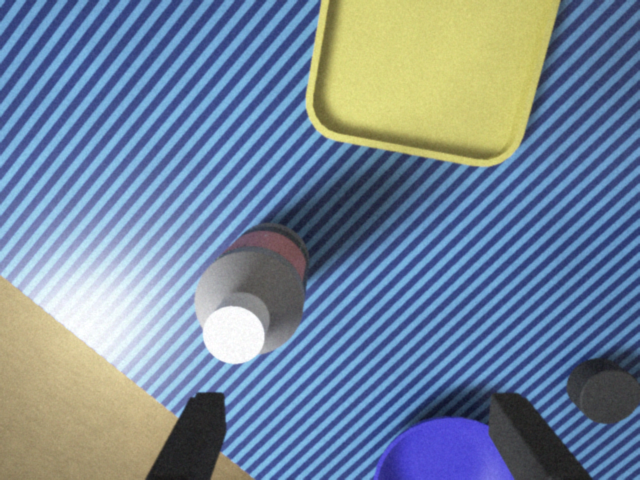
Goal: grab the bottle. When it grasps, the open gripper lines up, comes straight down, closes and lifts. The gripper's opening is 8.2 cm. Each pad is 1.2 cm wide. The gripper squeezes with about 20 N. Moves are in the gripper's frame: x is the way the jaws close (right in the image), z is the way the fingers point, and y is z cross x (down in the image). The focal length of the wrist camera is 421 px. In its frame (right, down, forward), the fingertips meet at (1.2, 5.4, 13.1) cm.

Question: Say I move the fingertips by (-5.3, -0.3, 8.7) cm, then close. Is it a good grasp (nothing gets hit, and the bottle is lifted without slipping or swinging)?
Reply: Yes

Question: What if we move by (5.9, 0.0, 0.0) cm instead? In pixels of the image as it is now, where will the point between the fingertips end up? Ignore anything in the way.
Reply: (546, 414)

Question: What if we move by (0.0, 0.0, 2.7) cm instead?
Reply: (351, 369)

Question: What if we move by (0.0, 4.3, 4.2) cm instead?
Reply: (348, 444)

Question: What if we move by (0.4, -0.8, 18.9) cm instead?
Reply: (344, 250)
